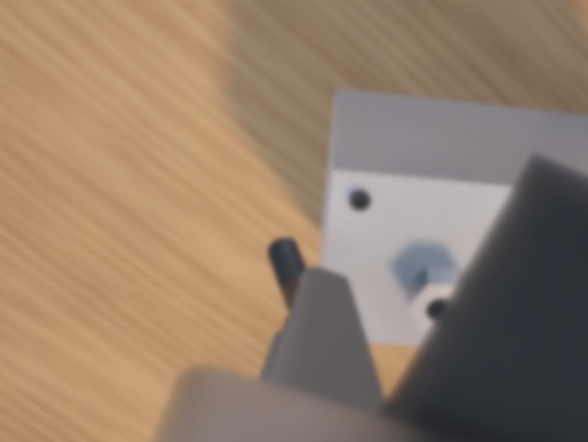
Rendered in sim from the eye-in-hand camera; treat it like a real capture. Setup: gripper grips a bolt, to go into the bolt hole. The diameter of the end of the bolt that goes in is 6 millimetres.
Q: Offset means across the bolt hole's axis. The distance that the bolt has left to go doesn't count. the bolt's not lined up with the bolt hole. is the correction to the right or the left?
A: to the right
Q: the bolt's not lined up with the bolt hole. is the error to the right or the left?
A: to the left
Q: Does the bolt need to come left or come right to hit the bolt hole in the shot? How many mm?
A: Right, 29 mm
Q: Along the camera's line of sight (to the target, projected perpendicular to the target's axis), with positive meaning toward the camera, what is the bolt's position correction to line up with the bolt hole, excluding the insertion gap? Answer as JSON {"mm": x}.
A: {"mm": -17}
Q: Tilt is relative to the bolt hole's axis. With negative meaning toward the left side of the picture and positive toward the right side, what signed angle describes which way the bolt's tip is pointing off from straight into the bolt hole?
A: -16°
